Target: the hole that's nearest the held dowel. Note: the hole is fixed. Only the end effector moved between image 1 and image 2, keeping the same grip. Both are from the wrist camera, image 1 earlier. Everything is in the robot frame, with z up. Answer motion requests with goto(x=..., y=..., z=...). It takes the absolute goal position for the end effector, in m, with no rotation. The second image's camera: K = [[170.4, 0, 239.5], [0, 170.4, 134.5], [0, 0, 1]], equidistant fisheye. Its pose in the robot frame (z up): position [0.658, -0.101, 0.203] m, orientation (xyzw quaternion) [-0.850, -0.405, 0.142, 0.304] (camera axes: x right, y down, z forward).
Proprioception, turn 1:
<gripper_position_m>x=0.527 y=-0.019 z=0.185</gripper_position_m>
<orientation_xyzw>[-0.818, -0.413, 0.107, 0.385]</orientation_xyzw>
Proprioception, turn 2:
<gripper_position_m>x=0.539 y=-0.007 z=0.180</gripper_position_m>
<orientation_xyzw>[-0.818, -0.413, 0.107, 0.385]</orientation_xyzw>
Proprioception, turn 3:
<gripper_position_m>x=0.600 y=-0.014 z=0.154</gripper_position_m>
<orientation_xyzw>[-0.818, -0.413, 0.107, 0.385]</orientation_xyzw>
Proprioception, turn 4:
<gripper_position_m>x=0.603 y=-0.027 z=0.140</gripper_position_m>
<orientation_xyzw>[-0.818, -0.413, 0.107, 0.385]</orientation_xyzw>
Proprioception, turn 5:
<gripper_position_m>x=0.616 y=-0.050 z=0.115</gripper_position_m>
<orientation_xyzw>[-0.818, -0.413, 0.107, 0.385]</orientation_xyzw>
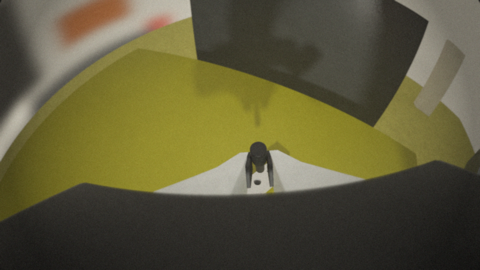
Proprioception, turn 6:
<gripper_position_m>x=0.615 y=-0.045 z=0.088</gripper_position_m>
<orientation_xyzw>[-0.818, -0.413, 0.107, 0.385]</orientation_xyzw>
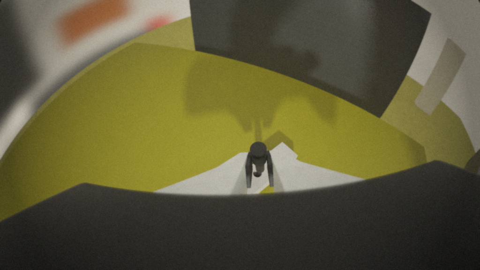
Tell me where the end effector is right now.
x=0.615 y=-0.045 z=0.088
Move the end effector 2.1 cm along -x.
goto(x=0.594, y=-0.045, z=0.088)
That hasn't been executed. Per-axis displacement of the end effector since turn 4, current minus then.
x=0.012 y=-0.018 z=-0.052
